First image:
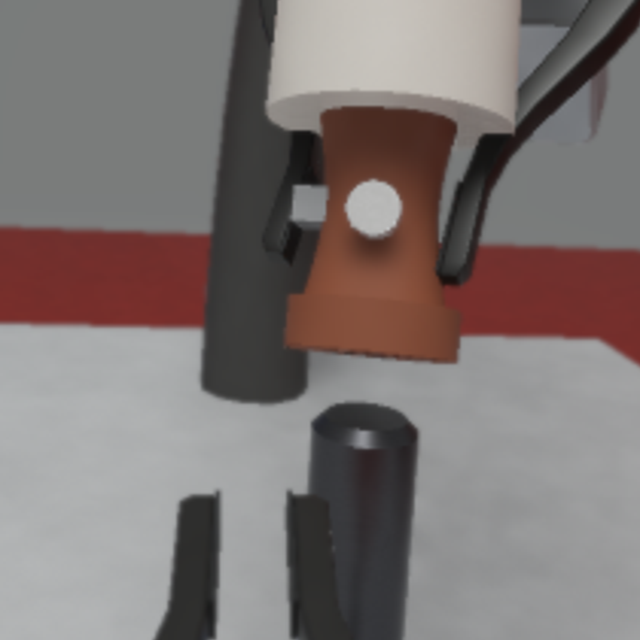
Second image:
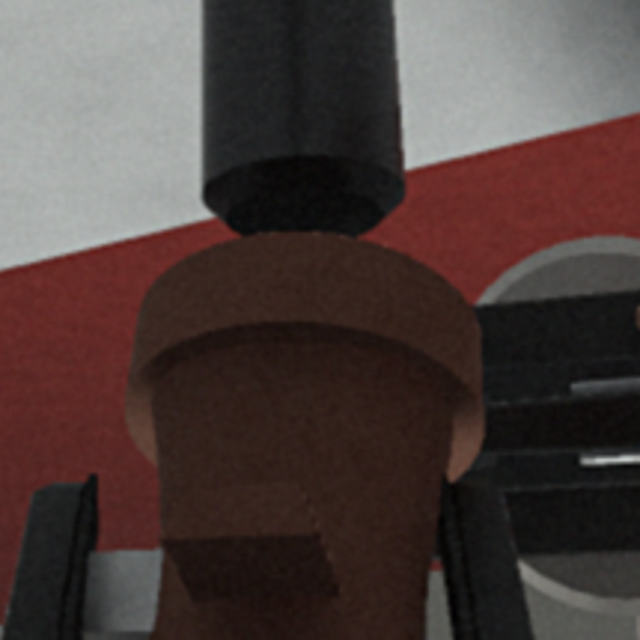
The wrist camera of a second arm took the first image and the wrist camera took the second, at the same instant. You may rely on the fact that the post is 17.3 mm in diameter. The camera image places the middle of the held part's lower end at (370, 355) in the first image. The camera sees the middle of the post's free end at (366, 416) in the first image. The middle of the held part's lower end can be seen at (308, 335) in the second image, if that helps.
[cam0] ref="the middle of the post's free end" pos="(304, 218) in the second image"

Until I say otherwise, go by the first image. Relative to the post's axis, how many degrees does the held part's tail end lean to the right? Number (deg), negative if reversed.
0
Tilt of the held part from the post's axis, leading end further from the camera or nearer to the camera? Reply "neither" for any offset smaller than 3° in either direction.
nearer
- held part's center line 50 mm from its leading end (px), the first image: (393, 55)
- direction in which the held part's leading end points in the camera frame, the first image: [-0.10, 0.97, -0.22]
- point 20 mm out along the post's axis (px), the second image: (312, 465)
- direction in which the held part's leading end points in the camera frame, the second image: [0.07, -0.67, 0.74]
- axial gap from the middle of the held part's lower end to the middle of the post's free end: 9.9 mm
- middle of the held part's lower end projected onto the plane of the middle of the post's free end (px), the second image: (304, 218)
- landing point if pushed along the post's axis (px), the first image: (366, 416)
